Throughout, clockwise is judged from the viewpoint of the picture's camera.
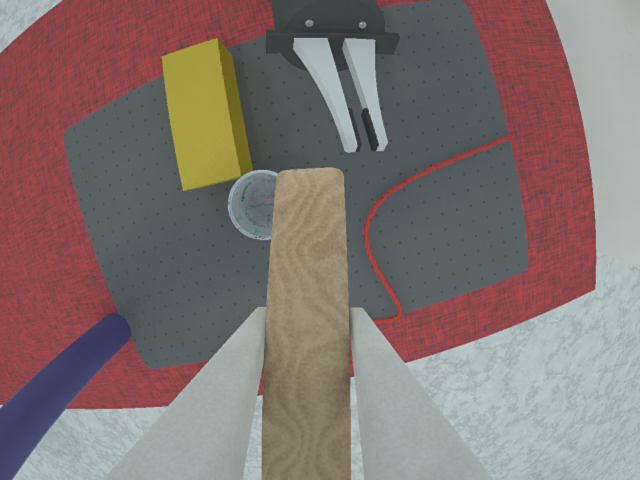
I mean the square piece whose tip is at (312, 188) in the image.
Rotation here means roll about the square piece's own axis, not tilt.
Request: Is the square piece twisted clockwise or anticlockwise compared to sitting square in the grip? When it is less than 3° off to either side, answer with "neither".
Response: Anticlockwise
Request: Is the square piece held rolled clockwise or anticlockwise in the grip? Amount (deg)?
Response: 4.6° anticlockwise
